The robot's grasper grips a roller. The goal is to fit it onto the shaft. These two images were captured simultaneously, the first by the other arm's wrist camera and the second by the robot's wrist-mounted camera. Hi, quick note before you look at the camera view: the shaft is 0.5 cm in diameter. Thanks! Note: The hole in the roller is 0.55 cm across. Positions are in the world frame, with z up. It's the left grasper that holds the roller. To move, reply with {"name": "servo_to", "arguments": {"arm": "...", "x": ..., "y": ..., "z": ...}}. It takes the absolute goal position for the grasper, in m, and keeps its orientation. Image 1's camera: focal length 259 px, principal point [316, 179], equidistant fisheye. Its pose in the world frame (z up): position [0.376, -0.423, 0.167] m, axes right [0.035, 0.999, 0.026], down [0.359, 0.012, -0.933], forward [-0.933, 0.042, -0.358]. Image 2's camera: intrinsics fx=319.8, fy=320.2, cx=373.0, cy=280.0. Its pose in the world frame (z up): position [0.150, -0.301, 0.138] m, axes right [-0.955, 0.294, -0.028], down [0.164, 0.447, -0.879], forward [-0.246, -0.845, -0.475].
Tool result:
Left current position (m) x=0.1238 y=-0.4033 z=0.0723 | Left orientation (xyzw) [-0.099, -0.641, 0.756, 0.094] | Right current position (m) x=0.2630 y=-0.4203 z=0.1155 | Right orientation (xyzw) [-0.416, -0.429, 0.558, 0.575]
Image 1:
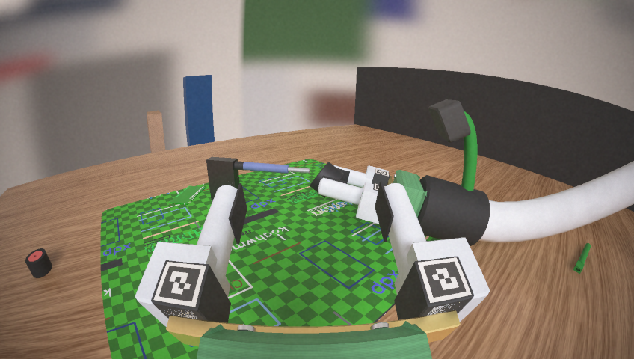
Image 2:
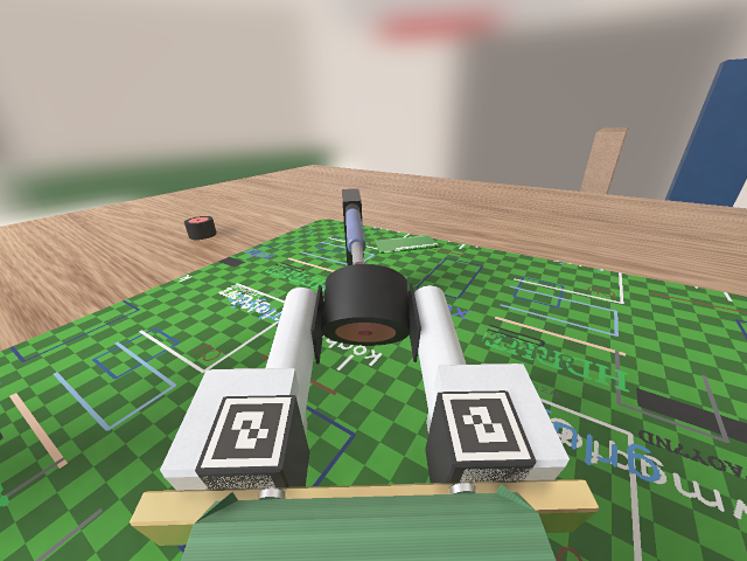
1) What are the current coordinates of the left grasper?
x=0.1238 y=-0.4033 z=0.0723

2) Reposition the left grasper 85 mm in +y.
{"name": "servo_to", "arguments": {"arm": "left", "x": 0.1238, "y": -0.3183, "z": 0.0723}}
